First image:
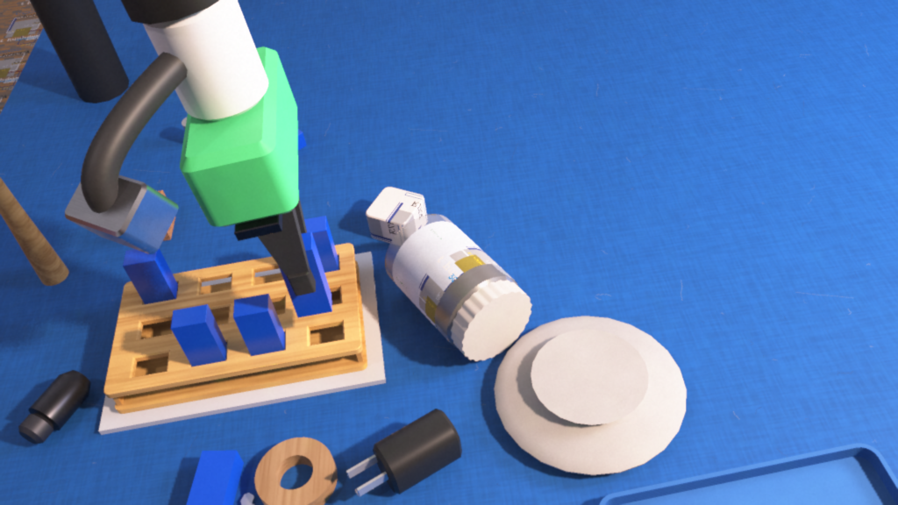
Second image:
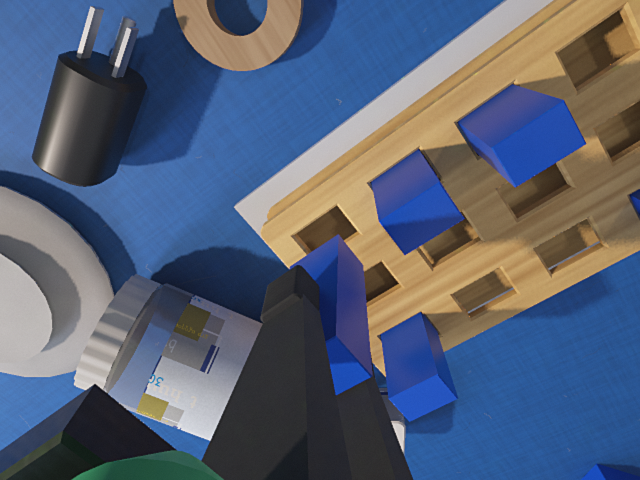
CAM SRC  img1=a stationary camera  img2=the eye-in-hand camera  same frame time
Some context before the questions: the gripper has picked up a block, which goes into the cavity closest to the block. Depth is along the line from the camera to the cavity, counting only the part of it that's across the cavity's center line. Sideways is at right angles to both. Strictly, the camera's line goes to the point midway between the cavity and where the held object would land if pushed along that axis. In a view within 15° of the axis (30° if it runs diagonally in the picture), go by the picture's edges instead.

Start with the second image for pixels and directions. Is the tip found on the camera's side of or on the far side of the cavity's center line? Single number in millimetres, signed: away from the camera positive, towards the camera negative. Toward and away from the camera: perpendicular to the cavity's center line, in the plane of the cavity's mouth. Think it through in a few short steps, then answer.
The second image: tip at [326, 265], cavity at [326, 235]
The first image: tip at [314, 306], cavity at [325, 332]
Let g be the gap along the axis, d the offset away from the second image's camera, and s the offset to the right in the second image
s ≈ 0.8 mm
In the second image it looks 10.2 mm out along the axis: 0.42 g + 0.91 d = 10.2
In the first image it looks 17.1 mm out along the axis: 0.66 g + 0.45 d + 0.6 s = 17.1
Solving: g = 25.6 mm, d = -0.6 mm
Answer: -0.6
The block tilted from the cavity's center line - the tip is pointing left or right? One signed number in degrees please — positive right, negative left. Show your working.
Tip at [326, 265]
30 mm back along its center line: [322, 316]
If it were straight, that would be at [322, 316]
The difference has a component of 0.0 px left
At about 3.54 px/mm, that's 0.0 / 3.54 = 0.0 mm
Its rear end leans asin(0.0 / 30) = 0° that way
Answer: 0
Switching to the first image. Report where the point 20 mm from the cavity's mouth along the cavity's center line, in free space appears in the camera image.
[318, 311]
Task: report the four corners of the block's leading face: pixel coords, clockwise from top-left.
[297, 300], [331, 294], [332, 312], [298, 318]
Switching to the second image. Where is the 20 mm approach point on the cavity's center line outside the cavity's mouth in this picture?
[324, 259]
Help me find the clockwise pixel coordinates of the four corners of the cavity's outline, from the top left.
[293, 236], [337, 205], [359, 234], [316, 263]
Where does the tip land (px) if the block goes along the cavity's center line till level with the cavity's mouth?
[328, 234]
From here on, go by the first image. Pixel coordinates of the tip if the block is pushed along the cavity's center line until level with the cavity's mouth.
[324, 332]
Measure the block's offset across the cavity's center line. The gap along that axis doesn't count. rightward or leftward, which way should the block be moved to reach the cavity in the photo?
rightward
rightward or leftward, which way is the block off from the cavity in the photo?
leftward
